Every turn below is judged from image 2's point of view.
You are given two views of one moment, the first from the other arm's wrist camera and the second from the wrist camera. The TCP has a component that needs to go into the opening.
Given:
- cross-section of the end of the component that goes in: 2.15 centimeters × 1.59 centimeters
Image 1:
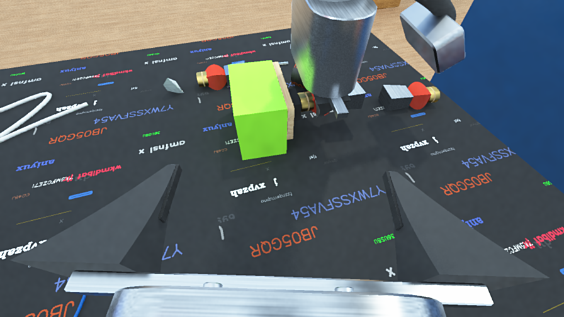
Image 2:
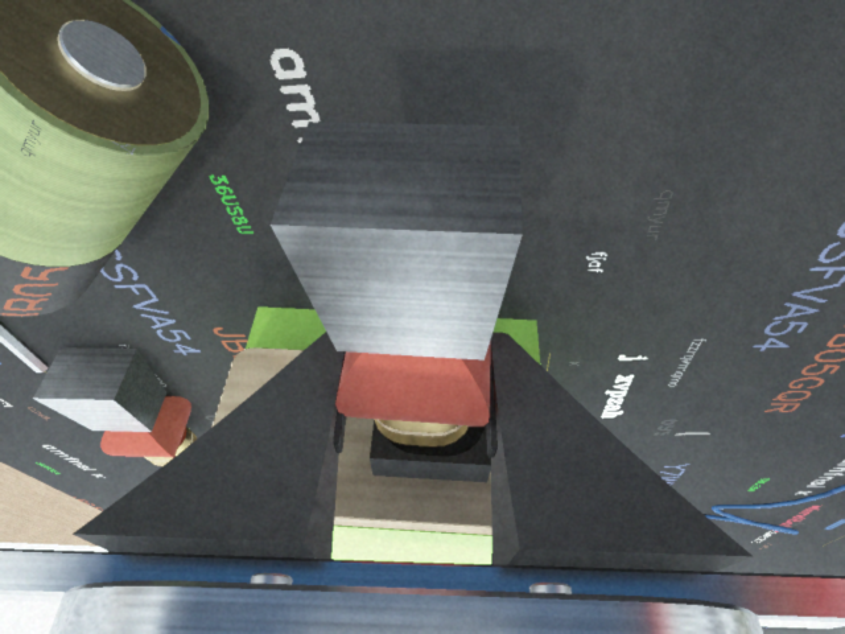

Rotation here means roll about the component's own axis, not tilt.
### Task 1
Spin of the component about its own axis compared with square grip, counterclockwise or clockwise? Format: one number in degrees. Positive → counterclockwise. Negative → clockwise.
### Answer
-4
